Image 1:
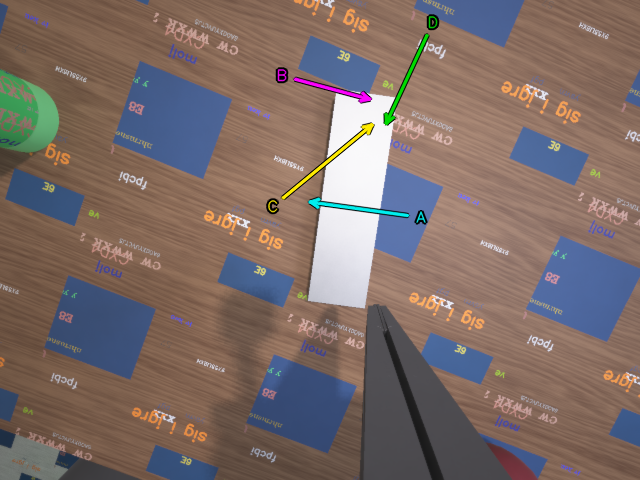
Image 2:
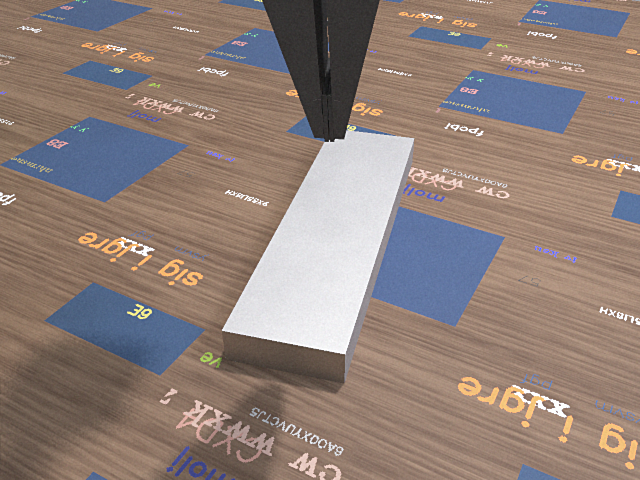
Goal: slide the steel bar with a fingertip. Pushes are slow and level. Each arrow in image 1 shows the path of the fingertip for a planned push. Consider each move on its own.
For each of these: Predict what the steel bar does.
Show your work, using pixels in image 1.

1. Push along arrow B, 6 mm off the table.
Center of mass: (350, 202)
Path: (295, 79) to (369, 99)
Looking along the push, its line passes 73 mm left of the center of mass.
Pushing on the left turns it clockwise.
Answer: It slides, and turns clockwise by about 15° (seen from above).

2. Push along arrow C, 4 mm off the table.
Center of mass: (350, 202)
Path: (283, 197) to (371, 125)
Looking along the push, its line passes 33 mm left of the center of mass.
Pushing on the left turns it clockwise.
Answer: It slides, and turns clockwise by about 20° (seen from above).
